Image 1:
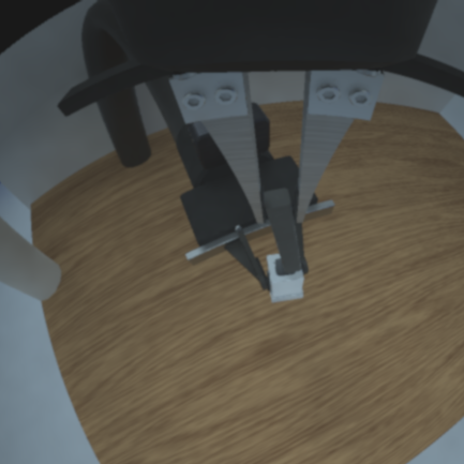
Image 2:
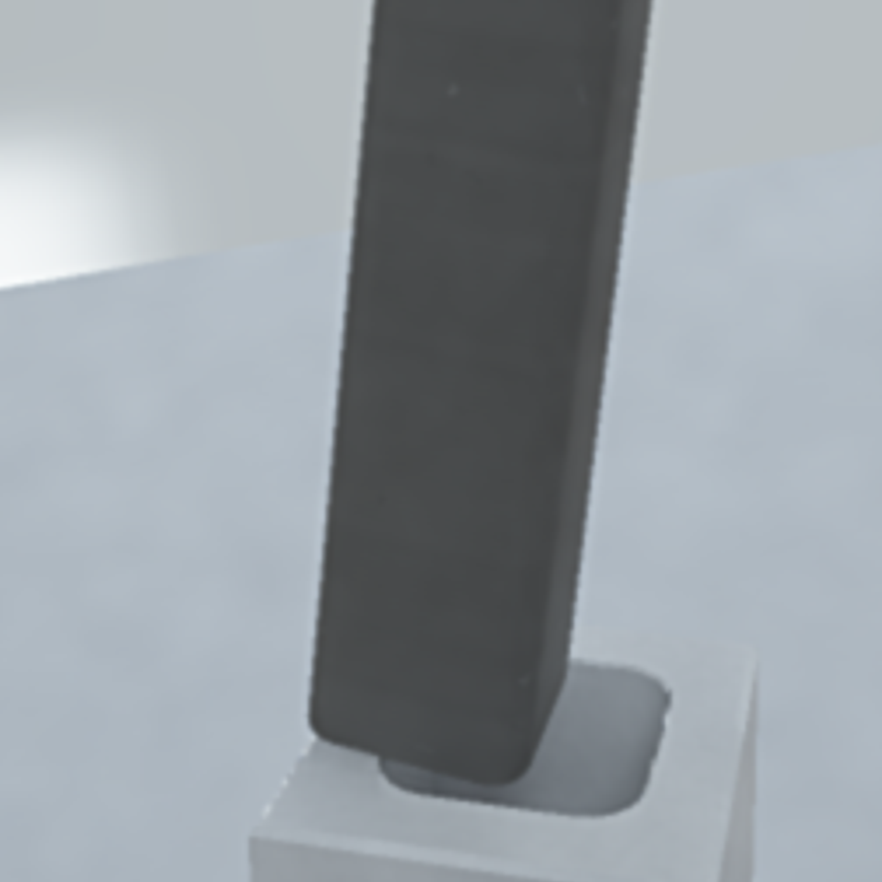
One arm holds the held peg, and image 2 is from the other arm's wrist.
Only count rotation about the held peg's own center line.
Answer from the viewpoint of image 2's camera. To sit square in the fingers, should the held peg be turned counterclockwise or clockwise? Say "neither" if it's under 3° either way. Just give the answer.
clockwise
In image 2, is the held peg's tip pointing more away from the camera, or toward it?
away
